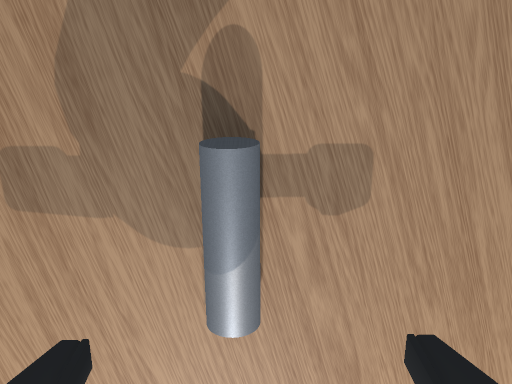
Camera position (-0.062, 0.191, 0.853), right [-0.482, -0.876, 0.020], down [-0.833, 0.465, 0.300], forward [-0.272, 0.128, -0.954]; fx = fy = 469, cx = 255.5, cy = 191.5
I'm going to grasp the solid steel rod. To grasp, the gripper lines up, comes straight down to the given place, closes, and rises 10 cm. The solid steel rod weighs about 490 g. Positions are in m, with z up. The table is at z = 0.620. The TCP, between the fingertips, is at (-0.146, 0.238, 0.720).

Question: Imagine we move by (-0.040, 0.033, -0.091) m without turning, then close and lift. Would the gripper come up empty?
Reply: Yes.

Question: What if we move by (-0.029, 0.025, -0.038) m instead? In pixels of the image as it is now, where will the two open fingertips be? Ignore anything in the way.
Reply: (110, 371) and (351, 367)

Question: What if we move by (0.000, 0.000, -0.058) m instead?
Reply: (131, 272) and (363, 269)
